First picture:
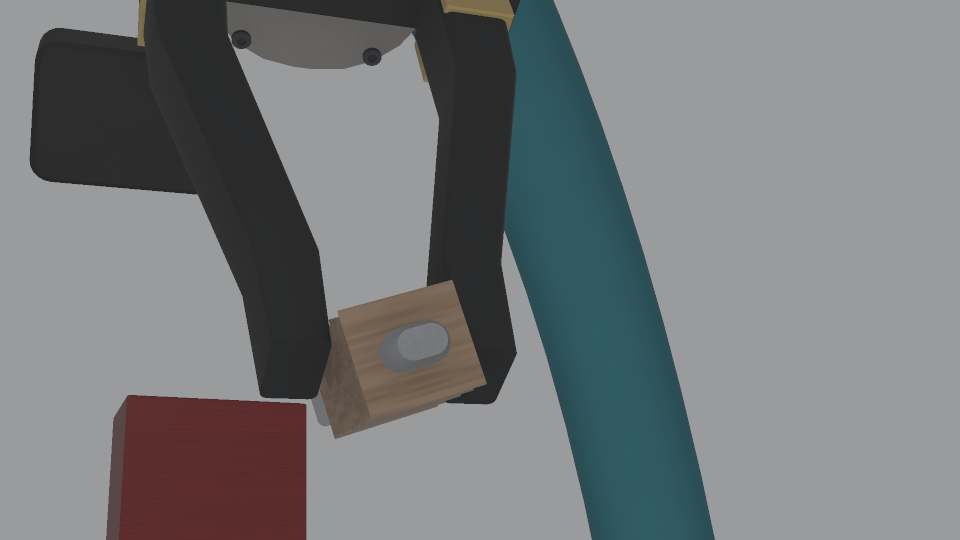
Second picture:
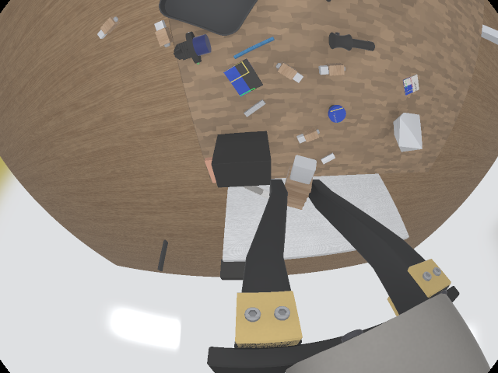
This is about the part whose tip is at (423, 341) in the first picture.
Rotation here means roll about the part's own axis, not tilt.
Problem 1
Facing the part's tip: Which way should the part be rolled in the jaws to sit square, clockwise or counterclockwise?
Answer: clockwise
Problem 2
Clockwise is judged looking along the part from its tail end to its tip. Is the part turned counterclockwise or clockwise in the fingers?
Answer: clockwise
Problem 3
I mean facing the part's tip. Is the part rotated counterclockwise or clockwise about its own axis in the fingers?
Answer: counterclockwise
